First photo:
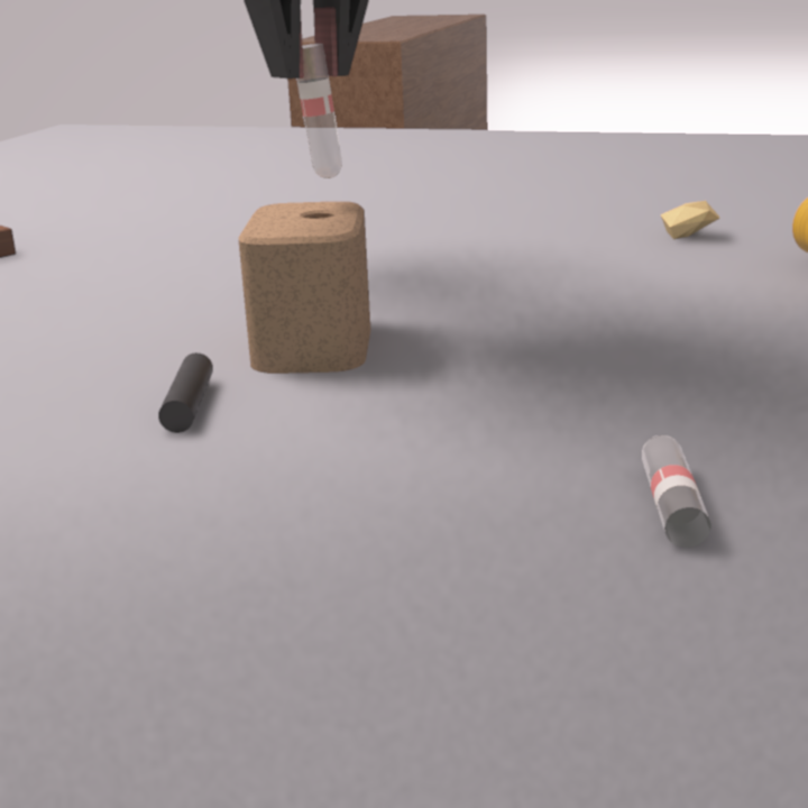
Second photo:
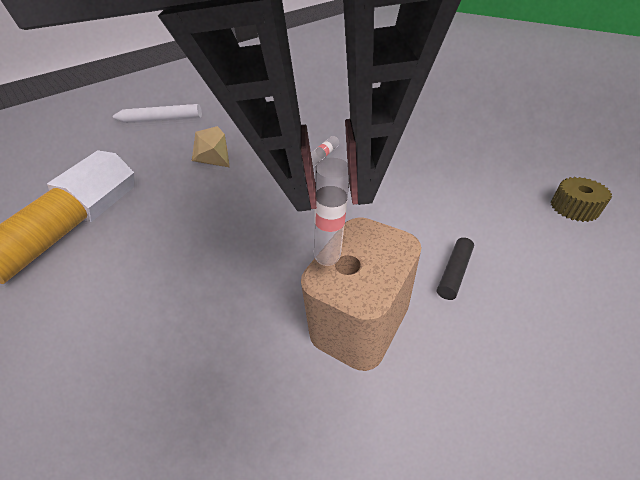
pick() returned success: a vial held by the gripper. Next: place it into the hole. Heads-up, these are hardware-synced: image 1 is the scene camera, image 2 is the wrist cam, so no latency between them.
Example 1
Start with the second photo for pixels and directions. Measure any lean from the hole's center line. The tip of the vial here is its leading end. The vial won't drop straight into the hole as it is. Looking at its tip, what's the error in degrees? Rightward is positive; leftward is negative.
-5°

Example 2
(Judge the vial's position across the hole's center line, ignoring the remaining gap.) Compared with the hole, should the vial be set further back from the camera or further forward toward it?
Further back

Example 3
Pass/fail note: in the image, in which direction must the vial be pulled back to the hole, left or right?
Right

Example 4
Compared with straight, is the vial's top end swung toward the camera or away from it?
The top end is swung toward the camera.

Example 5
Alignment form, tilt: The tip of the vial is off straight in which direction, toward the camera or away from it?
The tip is off straight by 3° away from the camera.

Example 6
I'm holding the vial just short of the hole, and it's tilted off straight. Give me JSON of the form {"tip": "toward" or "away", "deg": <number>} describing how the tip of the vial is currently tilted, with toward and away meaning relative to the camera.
{"tip": "away", "deg": 3}
